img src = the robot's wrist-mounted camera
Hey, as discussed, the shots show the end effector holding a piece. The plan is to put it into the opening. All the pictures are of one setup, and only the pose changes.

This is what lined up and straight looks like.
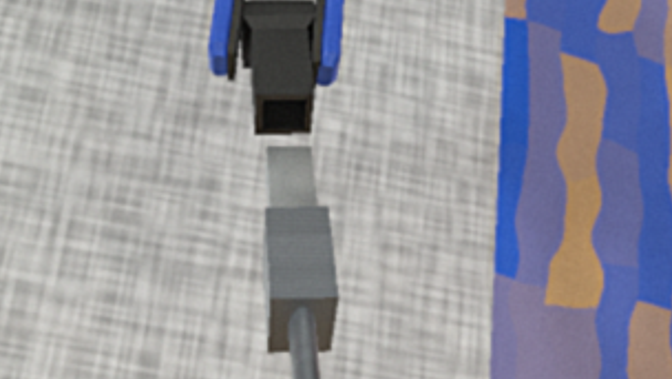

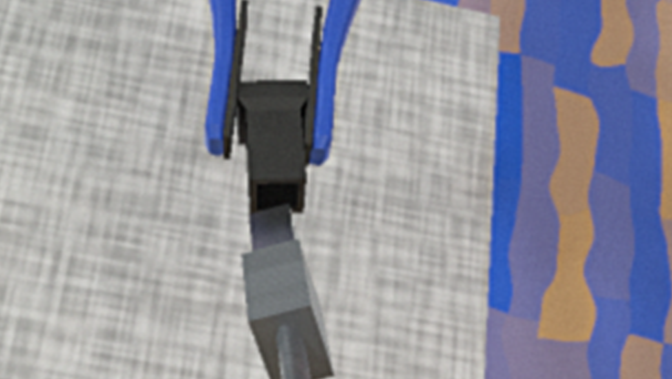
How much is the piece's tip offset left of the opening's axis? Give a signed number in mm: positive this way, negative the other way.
+1.0
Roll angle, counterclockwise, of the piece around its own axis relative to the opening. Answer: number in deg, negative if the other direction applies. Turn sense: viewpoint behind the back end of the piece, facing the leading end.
+16
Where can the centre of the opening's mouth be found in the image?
(277, 196)
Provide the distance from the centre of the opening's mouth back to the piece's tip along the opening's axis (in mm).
5.2

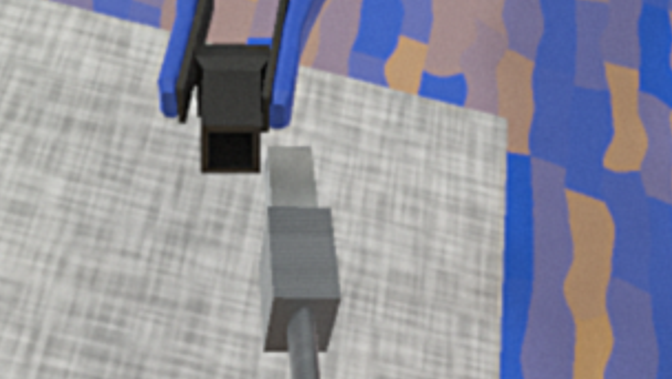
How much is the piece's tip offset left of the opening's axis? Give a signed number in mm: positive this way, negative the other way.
-9.0
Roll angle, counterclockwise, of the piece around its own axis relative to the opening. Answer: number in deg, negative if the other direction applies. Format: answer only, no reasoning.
-4
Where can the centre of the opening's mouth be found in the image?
(230, 150)
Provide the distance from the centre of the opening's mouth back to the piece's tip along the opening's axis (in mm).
1.0

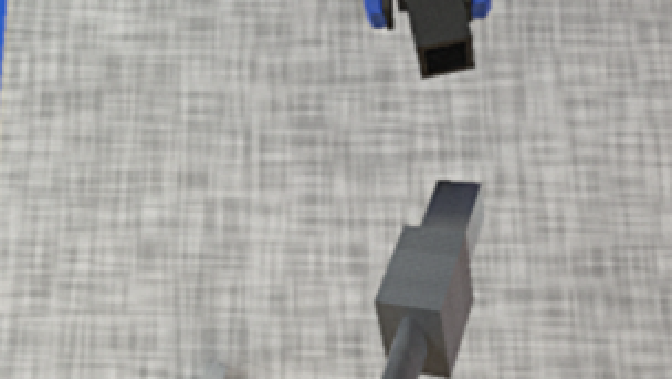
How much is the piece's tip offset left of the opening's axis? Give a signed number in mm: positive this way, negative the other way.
+2.7
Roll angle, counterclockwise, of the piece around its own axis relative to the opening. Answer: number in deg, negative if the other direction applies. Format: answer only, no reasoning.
+2
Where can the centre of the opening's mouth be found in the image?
(446, 58)
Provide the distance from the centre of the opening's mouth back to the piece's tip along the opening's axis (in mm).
28.5
